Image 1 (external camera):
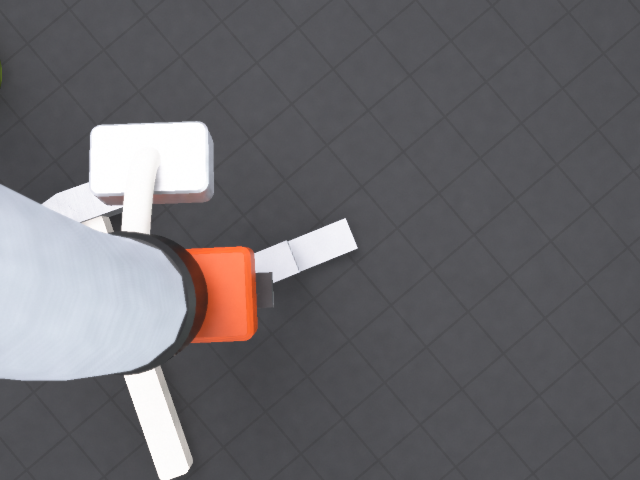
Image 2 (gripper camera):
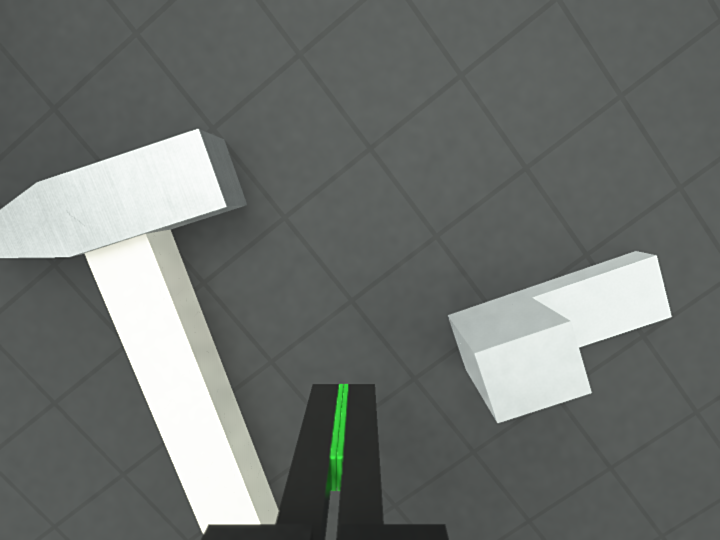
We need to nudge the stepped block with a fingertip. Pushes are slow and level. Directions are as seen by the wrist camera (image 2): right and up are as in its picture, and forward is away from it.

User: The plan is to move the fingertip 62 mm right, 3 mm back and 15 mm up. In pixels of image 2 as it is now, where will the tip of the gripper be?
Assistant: (522, 355)

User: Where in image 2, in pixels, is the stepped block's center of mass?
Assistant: (537, 334)

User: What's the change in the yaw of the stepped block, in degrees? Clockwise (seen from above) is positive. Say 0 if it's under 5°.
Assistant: 0

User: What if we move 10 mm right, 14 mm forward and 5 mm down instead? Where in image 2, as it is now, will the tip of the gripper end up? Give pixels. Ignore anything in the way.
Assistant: (371, 399)

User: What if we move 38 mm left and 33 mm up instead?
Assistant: (236, 302)

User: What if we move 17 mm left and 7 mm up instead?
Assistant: (295, 375)

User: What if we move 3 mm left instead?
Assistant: (335, 396)

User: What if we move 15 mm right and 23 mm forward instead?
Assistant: (382, 379)
